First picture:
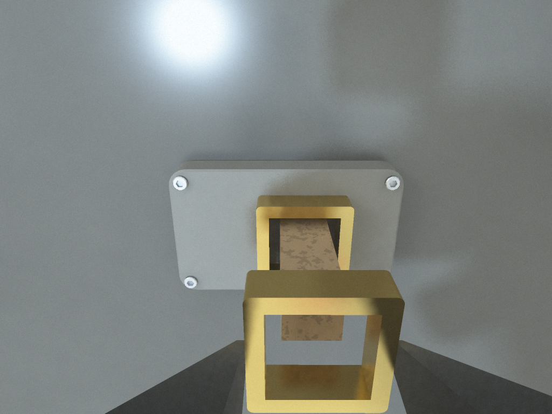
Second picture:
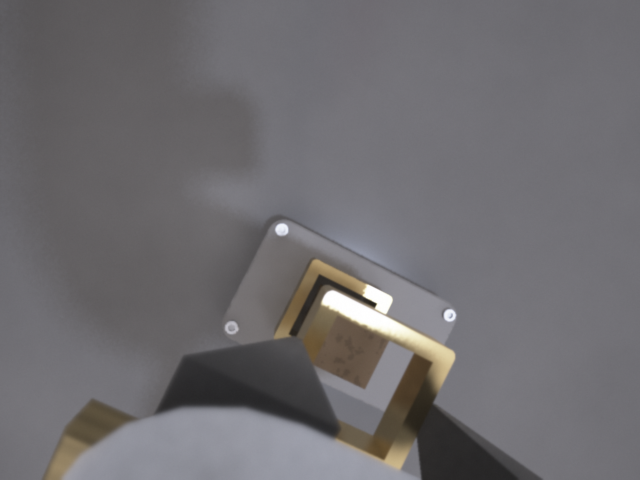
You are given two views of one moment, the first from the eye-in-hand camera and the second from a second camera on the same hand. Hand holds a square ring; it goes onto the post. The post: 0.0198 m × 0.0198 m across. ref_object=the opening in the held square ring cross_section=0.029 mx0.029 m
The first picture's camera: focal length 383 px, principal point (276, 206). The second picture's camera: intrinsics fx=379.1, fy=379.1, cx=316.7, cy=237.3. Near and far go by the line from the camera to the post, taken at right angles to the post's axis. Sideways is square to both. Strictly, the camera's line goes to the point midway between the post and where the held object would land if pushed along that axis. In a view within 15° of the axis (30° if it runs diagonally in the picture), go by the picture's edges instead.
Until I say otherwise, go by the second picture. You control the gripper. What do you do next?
It's lined up and straight, so guide it straight on.
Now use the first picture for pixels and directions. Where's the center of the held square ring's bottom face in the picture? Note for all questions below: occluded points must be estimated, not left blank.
(315, 327)
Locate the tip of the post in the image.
(312, 316)
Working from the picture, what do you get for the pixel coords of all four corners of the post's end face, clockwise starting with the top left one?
(281, 290), (346, 290), (341, 340), (281, 340)
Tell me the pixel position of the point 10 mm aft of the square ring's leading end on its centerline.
(319, 352)
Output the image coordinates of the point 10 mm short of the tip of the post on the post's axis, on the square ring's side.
(315, 338)
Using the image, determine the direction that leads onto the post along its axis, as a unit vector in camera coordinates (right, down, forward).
[0.00, -0.40, 0.92]
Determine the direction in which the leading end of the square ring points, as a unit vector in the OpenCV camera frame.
[0.00, -0.40, 0.92]
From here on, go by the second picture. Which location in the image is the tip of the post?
(351, 348)
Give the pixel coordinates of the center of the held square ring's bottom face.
(352, 371)
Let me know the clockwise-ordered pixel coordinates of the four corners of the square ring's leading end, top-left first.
(323, 282), (438, 340), (380, 457), (262, 403)
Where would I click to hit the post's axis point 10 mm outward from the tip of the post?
(358, 359)
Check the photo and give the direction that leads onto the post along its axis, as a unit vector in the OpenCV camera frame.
[-0.10, -0.02, 1.00]
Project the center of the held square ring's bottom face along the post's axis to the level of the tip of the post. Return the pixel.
(346, 360)
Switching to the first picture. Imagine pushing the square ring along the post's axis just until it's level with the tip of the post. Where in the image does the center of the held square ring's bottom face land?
(312, 306)
